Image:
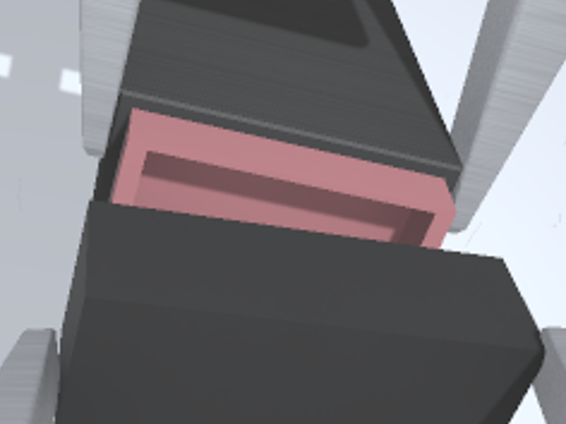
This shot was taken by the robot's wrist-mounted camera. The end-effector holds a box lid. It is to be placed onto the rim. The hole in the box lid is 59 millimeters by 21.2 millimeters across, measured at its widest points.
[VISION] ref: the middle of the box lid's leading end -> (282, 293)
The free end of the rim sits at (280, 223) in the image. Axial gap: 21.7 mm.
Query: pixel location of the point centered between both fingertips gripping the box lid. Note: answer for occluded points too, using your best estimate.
(298, 353)
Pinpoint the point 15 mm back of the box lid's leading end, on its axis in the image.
(298, 366)
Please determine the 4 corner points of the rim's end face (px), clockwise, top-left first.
(128, 139), (457, 211), (415, 298), (103, 235)
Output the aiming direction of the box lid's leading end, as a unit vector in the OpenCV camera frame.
[-0.11, -0.55, 0.83]
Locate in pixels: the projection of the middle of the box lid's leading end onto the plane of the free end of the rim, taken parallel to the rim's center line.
(274, 210)
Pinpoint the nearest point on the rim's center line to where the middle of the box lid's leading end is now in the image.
(290, 307)
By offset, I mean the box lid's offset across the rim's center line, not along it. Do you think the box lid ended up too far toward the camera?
Yes
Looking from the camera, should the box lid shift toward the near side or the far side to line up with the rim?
Far side
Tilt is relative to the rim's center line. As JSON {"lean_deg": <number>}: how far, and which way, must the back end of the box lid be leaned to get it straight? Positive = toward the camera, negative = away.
{"lean_deg": 3}
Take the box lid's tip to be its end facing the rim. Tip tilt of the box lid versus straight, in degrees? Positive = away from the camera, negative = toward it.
-3°
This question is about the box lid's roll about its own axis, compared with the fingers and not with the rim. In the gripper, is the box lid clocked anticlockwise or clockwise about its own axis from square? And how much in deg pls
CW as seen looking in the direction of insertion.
Clockwise, 14 degrees
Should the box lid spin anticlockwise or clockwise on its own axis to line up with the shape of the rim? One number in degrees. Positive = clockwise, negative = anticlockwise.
1
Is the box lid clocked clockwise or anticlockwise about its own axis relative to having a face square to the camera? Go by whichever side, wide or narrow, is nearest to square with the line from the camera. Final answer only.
Clockwise
